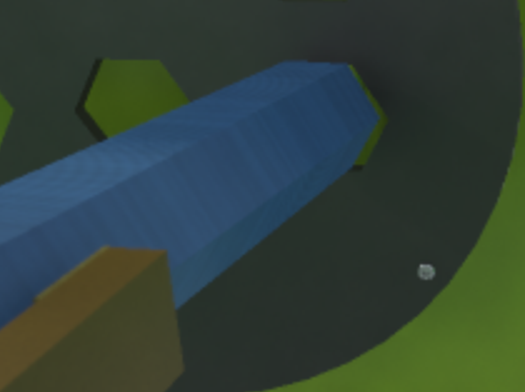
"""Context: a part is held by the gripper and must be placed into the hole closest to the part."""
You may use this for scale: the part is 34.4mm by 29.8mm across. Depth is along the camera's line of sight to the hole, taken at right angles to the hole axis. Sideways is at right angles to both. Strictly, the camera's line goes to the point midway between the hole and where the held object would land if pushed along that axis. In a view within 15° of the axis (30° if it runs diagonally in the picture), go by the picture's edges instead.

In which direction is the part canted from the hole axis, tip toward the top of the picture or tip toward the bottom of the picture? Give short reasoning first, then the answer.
Tip at [319, 114]
50 mm back along its center line: [217, 176]
If it were straight, that would be at [226, 190]
The difference has a component of 16.8 px toward the top of the picture
At about 4.63 px/mm, that's 16.8 / 4.63 = 3.6 mm
Its rear end leans asin(3.6 / 50) = 4° that way, so its tip points toward the bottom of the picture
So: Down
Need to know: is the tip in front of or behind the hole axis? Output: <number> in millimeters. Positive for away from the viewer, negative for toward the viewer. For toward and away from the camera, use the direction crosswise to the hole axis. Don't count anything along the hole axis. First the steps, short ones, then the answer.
Tip at [319, 114], hole at [324, 118]
Gap along the axis ≈ 5.0 mm
Pushed straight in, it lands at [326, 108]
Its miss has a component of 8.0 px toward the viewer
Scale that way ≈ 3.19 px/mm
Offset = 8.0 / 3.19 = 2.5 mm
So: -2.5
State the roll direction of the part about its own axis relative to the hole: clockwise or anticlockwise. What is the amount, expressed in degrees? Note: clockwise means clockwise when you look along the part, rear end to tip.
1° clockwise
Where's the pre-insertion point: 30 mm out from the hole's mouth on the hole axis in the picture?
[276, 159]
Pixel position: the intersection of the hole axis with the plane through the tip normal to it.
[317, 124]
